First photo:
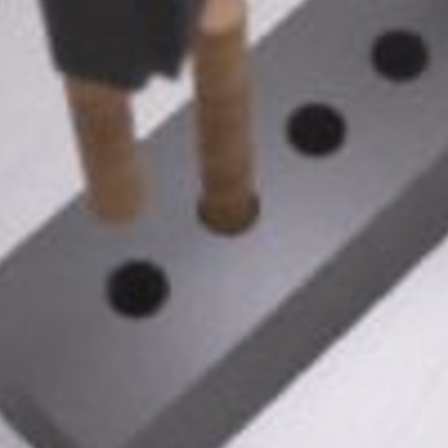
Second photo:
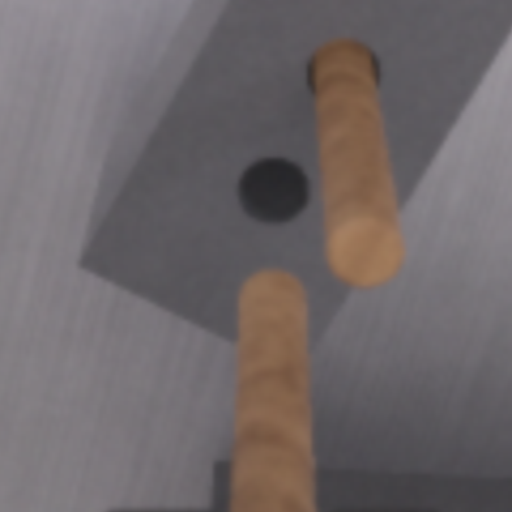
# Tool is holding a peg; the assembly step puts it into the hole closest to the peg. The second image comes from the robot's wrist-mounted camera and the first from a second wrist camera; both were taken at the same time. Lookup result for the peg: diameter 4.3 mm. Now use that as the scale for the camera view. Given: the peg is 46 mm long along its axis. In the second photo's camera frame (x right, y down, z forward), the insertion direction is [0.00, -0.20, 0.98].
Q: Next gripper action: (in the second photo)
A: It's lined up and straight, so push it straight in.
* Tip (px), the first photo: (117, 201)
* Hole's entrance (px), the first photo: (137, 289)
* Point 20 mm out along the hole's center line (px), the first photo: (117, 181)
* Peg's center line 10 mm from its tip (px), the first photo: (106, 137)
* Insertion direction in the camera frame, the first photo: [0.02, 0.53, 0.85]
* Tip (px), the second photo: (272, 297)
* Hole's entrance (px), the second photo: (273, 190)
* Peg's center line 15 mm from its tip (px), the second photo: (272, 410)
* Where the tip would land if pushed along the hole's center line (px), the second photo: (272, 196)
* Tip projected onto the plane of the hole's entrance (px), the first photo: (134, 293)
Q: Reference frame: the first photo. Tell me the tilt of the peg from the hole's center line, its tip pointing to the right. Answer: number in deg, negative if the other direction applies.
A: 0
